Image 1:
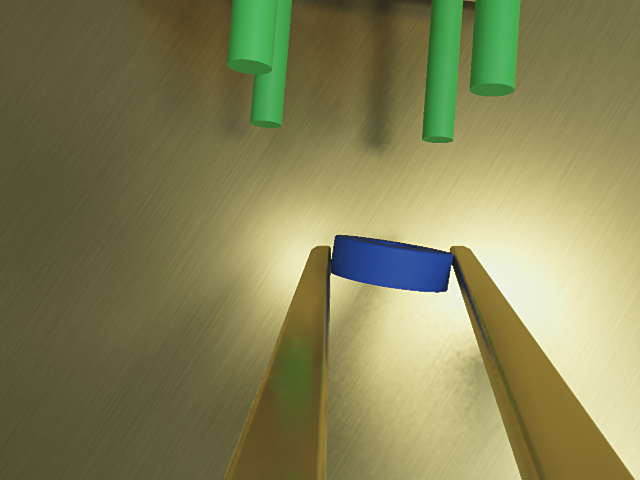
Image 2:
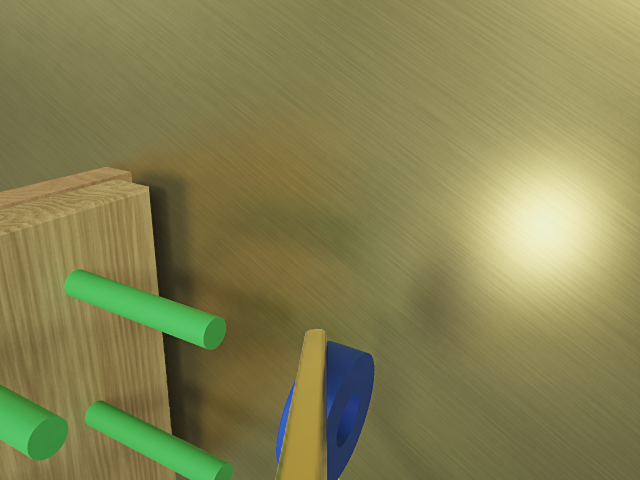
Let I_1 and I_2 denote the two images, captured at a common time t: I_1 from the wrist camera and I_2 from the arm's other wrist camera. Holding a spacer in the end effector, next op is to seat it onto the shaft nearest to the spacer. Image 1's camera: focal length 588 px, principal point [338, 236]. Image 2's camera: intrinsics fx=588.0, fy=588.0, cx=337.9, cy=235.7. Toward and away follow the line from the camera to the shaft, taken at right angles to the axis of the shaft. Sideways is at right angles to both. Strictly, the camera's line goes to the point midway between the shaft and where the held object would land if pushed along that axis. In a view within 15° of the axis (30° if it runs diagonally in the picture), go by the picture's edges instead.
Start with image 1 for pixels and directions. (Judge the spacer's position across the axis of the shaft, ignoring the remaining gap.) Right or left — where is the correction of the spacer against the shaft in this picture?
Right
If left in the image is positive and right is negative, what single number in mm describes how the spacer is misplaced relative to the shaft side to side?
+8 mm
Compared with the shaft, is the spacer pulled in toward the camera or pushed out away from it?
Pulled in
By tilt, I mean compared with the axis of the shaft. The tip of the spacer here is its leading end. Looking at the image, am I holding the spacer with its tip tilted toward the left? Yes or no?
No
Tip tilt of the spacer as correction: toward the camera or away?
As correction, the tip should be tilted 5° away from the camera.
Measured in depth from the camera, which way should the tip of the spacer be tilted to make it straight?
Away from the camera
